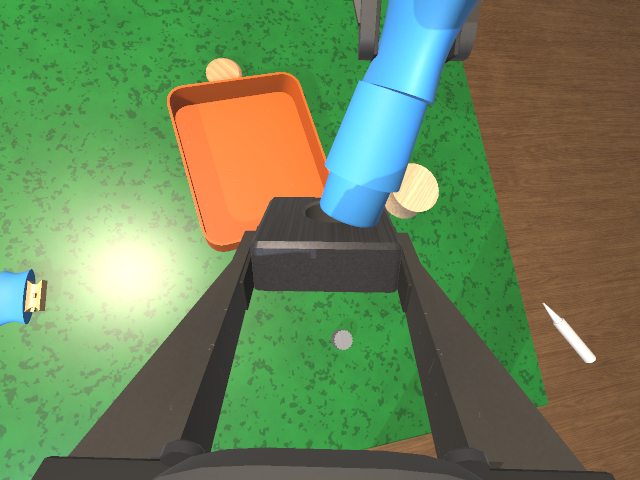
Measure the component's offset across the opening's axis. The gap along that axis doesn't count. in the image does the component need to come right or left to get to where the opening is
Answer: left
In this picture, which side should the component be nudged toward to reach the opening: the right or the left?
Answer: It should be nudged toward the left.
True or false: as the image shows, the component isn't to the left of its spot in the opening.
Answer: True
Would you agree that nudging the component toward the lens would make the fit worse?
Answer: Yes
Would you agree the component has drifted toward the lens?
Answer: Yes
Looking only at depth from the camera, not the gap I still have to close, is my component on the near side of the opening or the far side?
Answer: It's on the near side.
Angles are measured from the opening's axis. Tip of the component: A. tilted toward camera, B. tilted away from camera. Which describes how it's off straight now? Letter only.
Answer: A
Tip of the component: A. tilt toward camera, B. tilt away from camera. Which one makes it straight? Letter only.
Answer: B
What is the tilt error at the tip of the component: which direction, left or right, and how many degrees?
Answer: Left, 17°
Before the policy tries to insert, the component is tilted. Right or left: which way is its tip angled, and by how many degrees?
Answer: Left, 17 degrees
